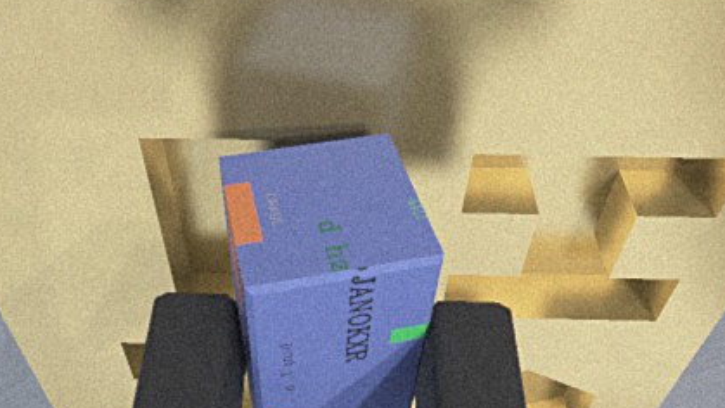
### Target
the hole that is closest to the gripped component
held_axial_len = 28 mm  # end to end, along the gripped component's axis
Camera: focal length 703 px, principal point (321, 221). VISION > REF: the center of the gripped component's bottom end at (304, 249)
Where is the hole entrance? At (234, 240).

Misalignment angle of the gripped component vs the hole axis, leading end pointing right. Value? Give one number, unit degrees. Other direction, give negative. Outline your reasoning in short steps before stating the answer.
Leading end at (304, 249)
20 mm back along its center line: (329, 338)
If it were straight, that would be at (299, 340)
The difference has a component of 30.3 px right
At about 6.07 px/mm, that's 30.3 / 6.07 = 5.0 mm
Its tail end leans asin(5.0 / 20) = 14° that way, so its leading end points left
So: -14
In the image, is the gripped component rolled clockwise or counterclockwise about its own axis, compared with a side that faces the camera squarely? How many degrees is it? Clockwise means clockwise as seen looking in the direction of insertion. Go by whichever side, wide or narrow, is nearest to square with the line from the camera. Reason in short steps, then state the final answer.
Across its leading end, its midline runs from (235, 260) to (371, 238)
Square to the camera, that would run from (237, 268) to (371, 230)
So it's rolled about 10° clockwise
So: 10° clockwise
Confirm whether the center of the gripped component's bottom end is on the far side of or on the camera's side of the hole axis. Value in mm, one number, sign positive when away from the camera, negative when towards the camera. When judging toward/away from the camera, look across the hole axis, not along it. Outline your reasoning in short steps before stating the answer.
Leading end at (304, 249), hole at (234, 240)
Gap along the axis ≈ 8.7 mm
Pushed straight in, it lands at (306, 215)
Its miss has a component of 33.1 px towards the camera
Scale that way ≈ 3.46 px/mm
Offset = 33.1 / 3.46 = 9.6 mm
So: -9.6
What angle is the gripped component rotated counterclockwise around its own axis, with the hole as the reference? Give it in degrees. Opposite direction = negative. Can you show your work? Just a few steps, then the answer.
Across its leading end, its midline runs from (235, 260) to (371, 238)
Matched to the hole, that would run from (235, 261) to (371, 237)
So it's rolled about 1° clockwise
So: -1
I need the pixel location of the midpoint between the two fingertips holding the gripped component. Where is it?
(331, 328)
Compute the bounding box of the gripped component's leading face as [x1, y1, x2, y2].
[223, 135, 381, 338]
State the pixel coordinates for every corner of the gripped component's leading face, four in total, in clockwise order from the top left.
(223, 156), (381, 135), (363, 316), (244, 338)
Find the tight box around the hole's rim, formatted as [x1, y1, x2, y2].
[138, 137, 307, 319]
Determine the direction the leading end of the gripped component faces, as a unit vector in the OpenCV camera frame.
[-0.22, -0.71, 0.67]
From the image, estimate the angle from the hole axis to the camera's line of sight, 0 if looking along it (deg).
49
